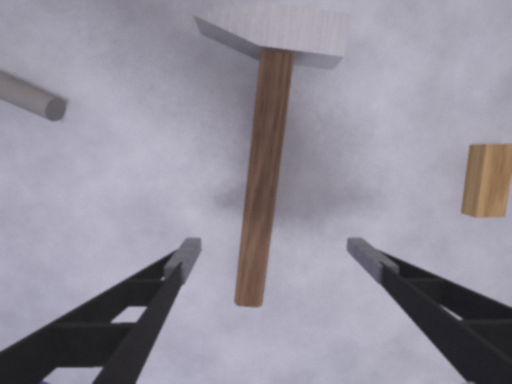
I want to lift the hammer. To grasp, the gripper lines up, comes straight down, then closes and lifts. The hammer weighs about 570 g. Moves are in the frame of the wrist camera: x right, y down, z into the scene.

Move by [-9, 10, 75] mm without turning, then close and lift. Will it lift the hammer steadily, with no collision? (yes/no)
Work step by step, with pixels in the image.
Open fingertips: [210, 237] and [303, 237]
Their height above the table: 10 mm
Way in: clear.
The fingers overlap it by 10 mm from their tips.
Width at the pads: 25 mm
Once gripped, the pads press on it about 5° from head-on.
Weight: about 570 g
Center of mass: [281, 55], 147 mm horizontally from the middle of where it's gripped
That's more twist than the pads can resist.
Answer: no
